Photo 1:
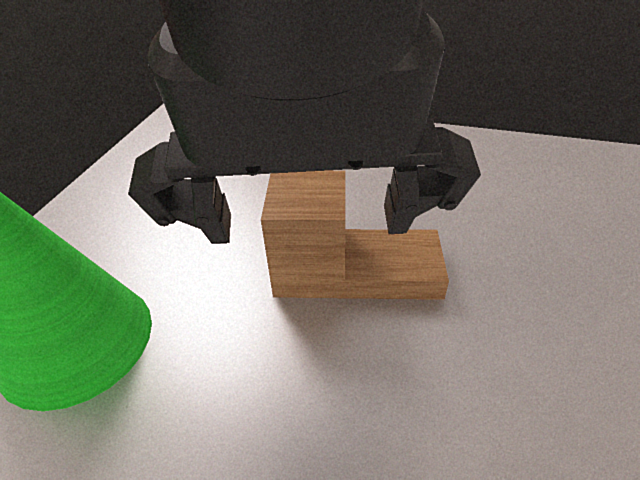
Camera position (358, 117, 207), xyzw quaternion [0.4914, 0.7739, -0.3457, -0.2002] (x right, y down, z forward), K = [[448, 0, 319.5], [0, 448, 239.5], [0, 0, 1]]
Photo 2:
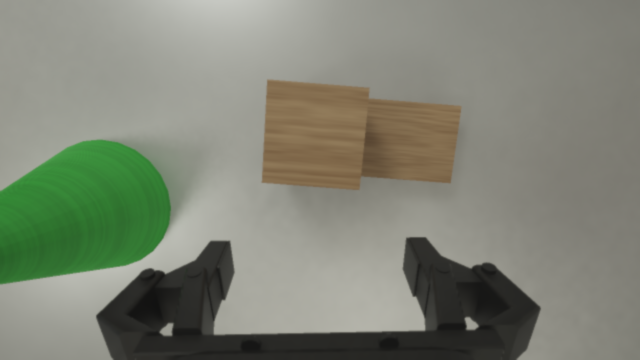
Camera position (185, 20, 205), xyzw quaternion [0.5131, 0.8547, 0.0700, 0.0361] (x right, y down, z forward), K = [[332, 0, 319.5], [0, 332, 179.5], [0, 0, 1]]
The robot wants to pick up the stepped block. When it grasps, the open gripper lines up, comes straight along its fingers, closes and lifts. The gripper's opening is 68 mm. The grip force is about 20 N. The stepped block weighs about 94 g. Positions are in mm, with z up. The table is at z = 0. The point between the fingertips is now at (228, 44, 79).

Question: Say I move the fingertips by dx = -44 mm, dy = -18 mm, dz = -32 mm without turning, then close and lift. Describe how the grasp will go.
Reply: It's held firmly, and lifts cleanly.

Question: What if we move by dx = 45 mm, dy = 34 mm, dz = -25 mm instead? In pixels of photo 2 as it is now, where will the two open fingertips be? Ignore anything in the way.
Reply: (266, 344) and (403, 342)

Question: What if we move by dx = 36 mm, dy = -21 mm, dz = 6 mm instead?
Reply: (138, 317) and (314, 314)

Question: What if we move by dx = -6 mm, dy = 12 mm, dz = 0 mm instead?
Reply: (267, 257) and (438, 254)
